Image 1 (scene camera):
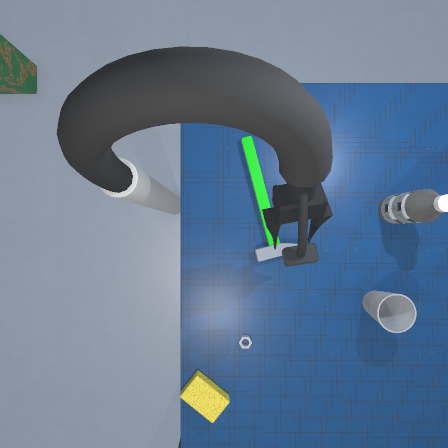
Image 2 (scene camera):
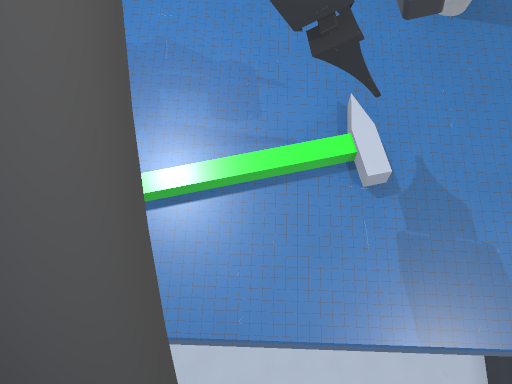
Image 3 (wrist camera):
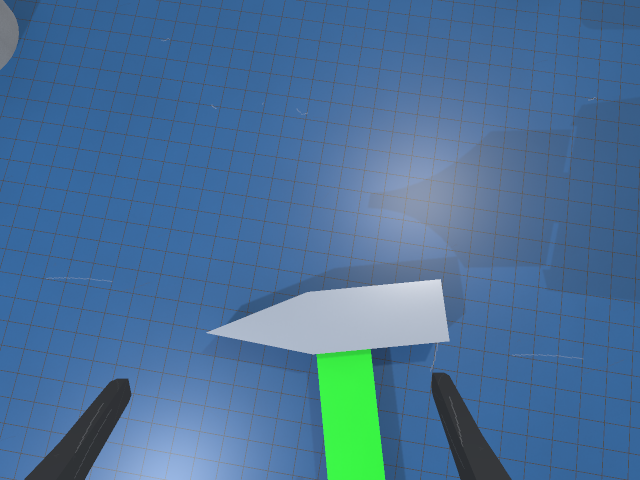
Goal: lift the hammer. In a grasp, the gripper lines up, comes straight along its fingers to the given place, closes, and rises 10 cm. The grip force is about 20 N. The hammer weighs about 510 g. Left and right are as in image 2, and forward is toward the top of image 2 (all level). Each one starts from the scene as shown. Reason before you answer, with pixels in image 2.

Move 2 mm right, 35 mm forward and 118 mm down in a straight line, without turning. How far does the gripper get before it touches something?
Path of the gripper's tip: (370, 66) to (347, 107)
Height above the table: 129 mm to 11 mm
After 107 mm, a finger hits the hammer at (354, 126).
Answer: About 107 mm

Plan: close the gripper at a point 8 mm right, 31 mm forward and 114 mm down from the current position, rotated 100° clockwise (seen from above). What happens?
Open fingertips: (326, 107) and (381, 108)
Their height above the table: 15 mm
Way in: clear.
The fingers overlap it by 14 mm from their tips.
Width at the pads: 8 mm
Once gripped, the pads press on it about 15° from head-on.
Weight: about 510 g
Center of mass: (348, 149)
That's more twist than the pads can resist.
Answer: It swings in the fingers, since they grip too far from its center of mass.

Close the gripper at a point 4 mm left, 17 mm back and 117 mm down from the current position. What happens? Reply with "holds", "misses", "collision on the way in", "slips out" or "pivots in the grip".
Open fingertips: (340, 122) and (352, 171)
Their height above the table: 12 mm
Way in: clear.
The fingers overlap it by 11 mm from their tips.
Width at the pads: 24 mm
Once gripped, the pads press on it head-on.
Weight: about 510 g
Center of mass: (348, 149)
The pads can hold that.
Answer: holds

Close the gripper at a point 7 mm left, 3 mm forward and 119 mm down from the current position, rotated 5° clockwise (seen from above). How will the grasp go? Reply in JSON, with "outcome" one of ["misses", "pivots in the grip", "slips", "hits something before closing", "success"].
Open fingertips: (338, 108) and (346, 155)
Their height above the table: 10 mm
Way in: a finger hits the hammer at (340, 152).
Answer: {"outcome": "hits something before closing"}
